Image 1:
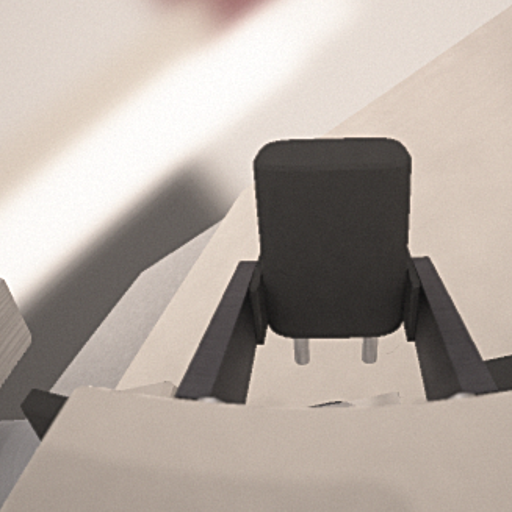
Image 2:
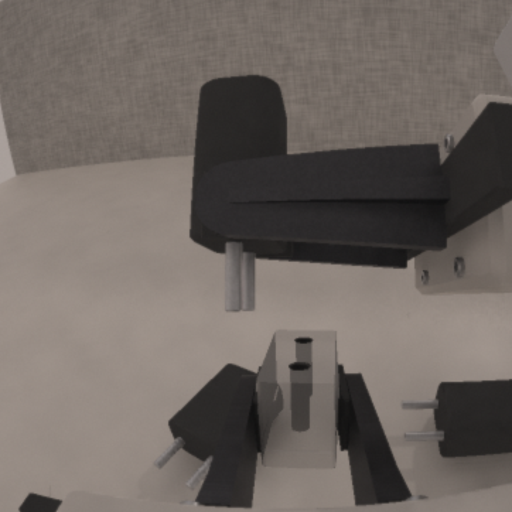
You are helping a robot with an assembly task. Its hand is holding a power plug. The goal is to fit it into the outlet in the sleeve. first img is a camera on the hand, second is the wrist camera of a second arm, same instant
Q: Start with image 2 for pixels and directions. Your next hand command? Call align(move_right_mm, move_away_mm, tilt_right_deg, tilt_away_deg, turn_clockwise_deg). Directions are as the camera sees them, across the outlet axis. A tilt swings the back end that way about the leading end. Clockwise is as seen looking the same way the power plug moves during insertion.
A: align(16.2, -6.1, -2, -15, 0)
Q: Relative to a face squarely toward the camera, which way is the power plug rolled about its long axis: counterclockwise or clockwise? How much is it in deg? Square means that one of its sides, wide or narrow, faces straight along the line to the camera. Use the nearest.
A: clockwise, 12°
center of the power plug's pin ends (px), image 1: (335, 361)
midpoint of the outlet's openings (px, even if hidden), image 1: (333, 428)
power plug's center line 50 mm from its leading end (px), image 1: (333, 203)
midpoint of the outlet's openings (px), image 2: (301, 352)
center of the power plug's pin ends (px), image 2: (241, 311)
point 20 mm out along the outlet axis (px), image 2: (300, 279)
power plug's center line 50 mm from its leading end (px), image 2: (244, 141)
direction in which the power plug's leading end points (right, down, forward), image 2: [0.00, 0.99, -0.10]
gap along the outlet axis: 10 mm
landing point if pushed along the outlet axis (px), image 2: (243, 346)
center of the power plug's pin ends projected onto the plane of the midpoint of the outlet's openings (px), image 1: (345, 384)
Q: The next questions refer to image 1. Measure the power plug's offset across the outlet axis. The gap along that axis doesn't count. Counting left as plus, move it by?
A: 8 mm
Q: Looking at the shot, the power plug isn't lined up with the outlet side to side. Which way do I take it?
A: Left
